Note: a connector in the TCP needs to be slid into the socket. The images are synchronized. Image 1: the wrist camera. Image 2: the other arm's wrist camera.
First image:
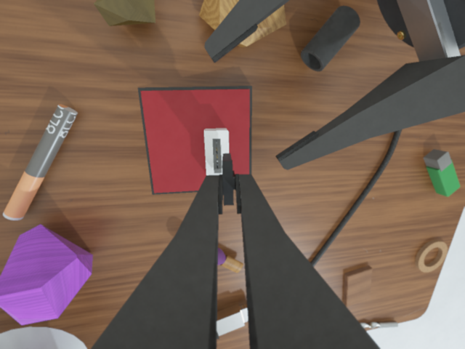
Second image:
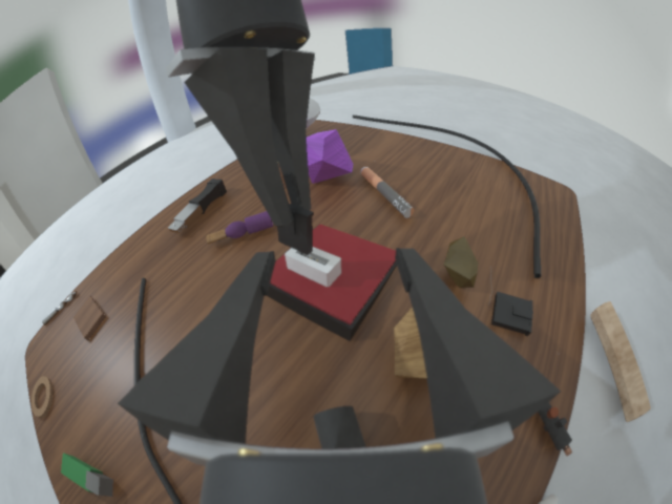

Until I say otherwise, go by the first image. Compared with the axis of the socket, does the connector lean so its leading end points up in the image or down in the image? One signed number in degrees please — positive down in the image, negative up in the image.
2
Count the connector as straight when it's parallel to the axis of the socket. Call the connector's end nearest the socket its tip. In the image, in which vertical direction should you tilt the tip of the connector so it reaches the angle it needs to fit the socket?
Up
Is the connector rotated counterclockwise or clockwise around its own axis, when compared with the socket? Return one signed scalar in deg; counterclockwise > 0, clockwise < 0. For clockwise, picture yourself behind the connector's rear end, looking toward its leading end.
0
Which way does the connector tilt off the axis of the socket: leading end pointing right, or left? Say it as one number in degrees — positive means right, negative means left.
4
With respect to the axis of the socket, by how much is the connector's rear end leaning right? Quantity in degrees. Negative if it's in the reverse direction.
-4
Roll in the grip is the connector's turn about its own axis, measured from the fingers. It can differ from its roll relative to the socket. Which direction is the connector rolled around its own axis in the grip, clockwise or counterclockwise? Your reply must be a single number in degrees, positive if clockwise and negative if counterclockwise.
0
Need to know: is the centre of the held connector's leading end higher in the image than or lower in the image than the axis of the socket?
Lower
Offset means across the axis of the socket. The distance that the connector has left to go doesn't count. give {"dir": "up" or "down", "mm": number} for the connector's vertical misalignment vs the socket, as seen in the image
{"dir": "down", "mm": 7.7}
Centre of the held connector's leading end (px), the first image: [227, 170]
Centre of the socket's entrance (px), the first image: [217, 156]
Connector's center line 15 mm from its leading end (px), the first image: [227, 177]
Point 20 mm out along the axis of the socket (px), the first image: [218, 164]
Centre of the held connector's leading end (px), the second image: [295, 246]
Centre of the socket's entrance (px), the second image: [312, 256]
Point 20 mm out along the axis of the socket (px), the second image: [309, 230]
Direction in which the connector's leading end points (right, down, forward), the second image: [-0.05, 0.79, 0.61]
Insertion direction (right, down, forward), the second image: [0.02, 0.77, 0.63]
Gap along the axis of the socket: 8.2 mm
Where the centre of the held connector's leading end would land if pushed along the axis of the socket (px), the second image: [296, 257]
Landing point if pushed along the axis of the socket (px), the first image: [226, 167]
